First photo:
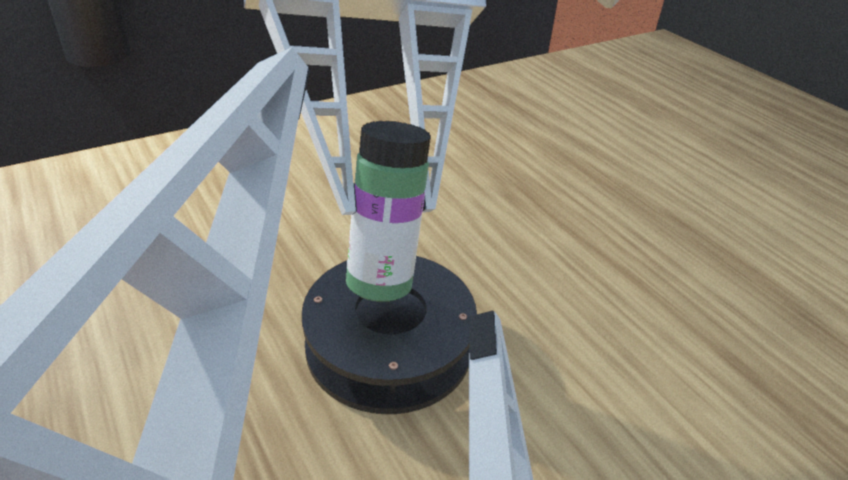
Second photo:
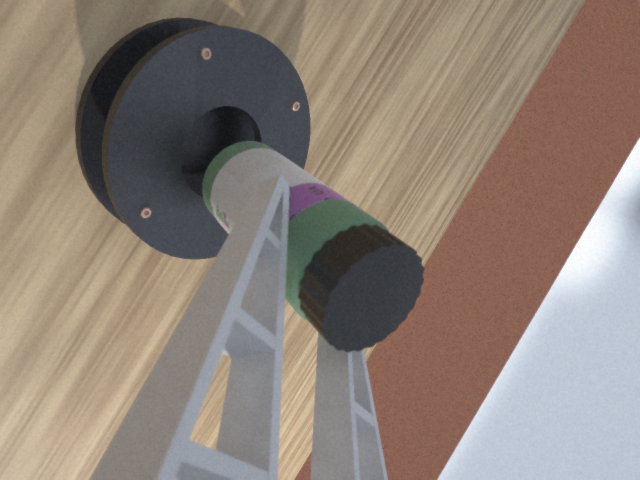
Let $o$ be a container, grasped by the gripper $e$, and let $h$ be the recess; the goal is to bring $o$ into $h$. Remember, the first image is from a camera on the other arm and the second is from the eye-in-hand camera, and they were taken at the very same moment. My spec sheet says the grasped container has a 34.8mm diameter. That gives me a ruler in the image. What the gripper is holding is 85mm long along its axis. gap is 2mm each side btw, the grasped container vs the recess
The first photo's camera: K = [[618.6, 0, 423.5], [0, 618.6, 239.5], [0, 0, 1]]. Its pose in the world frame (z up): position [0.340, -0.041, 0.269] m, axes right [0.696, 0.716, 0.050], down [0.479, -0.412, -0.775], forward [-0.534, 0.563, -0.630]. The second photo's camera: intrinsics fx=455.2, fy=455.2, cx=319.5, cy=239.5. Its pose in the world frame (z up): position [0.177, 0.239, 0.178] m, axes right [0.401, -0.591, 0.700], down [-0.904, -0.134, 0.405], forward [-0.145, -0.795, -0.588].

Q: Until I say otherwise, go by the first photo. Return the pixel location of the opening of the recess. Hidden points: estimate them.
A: (391, 307)
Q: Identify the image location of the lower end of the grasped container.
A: (378, 285)
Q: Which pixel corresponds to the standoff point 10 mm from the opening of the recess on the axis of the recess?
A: (391, 294)
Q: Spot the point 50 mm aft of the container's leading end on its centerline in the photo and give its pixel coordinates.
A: (388, 199)
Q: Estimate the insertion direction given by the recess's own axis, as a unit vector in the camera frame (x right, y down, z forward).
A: [-0.05, 0.77, 0.63]
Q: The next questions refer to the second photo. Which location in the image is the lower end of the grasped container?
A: (243, 182)
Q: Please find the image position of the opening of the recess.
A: (223, 154)
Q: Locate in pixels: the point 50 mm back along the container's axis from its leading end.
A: (307, 239)
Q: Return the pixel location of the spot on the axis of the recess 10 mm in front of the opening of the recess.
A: (238, 162)
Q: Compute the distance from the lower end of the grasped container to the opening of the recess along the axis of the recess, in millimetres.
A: 14 mm
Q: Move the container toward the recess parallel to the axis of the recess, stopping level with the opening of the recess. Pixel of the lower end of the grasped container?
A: (223, 171)
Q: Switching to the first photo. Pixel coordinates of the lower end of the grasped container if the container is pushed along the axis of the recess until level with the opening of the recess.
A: (378, 303)
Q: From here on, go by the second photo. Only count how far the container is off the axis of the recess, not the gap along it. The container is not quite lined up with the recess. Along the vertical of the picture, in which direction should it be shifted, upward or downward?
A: Upward
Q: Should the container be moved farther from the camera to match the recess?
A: No
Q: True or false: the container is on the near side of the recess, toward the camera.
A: False
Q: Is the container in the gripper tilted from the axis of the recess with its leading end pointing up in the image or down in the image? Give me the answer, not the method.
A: Up
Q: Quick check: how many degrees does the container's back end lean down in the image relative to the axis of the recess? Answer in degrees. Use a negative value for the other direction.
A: +7
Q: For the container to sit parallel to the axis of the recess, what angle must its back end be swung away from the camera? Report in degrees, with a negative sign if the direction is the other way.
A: +11
